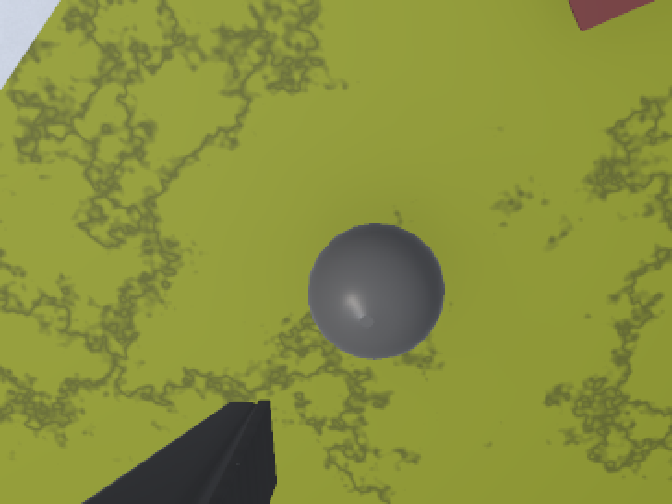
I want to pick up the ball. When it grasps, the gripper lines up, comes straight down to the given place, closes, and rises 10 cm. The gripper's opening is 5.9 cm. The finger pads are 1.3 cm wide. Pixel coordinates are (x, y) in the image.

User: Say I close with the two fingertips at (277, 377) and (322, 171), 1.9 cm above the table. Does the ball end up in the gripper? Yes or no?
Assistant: No
